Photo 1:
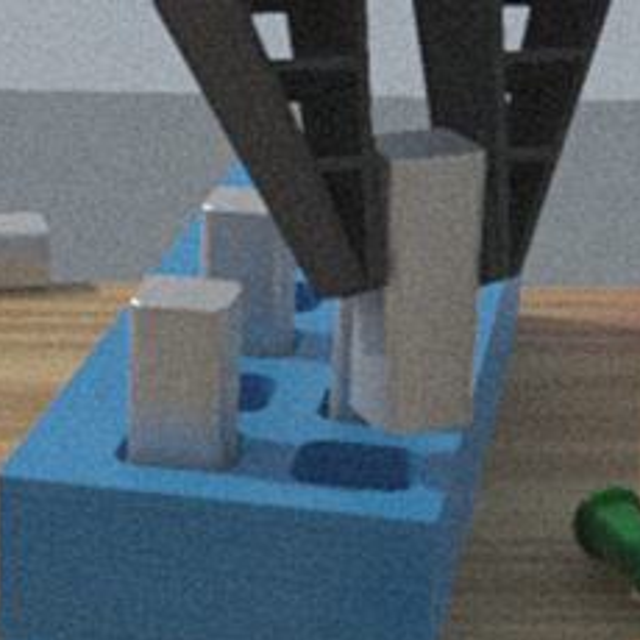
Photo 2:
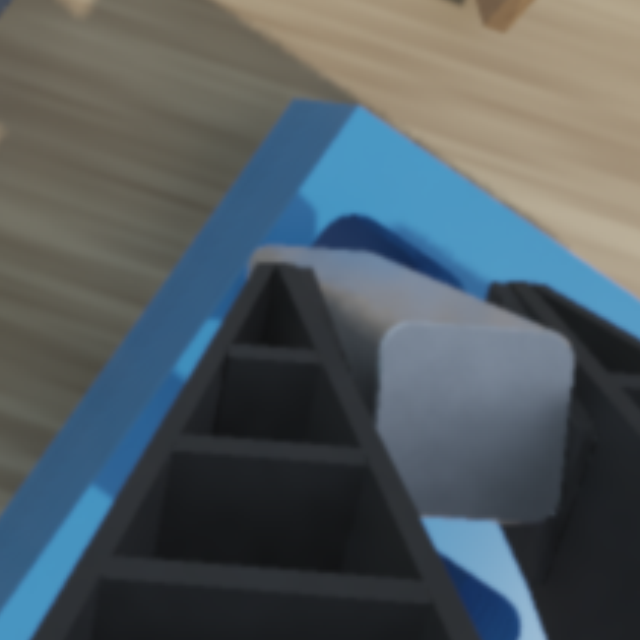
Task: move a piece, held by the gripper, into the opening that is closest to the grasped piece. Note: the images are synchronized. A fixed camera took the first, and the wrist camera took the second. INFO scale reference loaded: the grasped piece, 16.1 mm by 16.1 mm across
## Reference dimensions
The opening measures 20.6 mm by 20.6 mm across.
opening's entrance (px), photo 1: (356, 465)
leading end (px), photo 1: (410, 414)
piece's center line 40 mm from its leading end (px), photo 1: (420, 169)
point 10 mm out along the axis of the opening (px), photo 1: (360, 407)
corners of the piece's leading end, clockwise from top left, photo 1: (345, 403), (435, 391), (476, 425), (384, 437)
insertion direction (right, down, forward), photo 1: [-0.04, 0.88, 0.48]
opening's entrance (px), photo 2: (364, 314)
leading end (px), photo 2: (312, 317)
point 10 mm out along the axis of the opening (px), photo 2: (390, 332)
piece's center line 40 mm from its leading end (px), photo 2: (452, 411)
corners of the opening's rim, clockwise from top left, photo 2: (344, 198), (482, 293), (384, 430), (247, 335)
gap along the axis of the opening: 0.83 cm
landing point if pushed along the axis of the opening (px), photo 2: (295, 303)
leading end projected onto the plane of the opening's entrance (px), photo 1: (406, 462)

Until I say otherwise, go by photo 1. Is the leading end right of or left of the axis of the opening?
right

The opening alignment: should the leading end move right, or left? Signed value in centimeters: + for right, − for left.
-0.81

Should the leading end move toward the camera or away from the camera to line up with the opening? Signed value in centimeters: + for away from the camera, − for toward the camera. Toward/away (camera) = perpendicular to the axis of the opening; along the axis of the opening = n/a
-0.29

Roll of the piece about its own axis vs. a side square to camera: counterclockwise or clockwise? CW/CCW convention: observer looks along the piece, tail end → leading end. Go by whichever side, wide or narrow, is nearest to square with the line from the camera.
counterclockwise

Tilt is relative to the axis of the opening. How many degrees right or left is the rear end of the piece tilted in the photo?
2° left.

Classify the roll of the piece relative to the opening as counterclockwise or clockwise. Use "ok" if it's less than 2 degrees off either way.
counterclockwise

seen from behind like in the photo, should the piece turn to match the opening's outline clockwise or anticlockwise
clockwise

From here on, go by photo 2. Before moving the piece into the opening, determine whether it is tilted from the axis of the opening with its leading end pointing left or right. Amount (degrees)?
left, 2 degrees

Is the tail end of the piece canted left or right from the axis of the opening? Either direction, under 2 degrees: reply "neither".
right
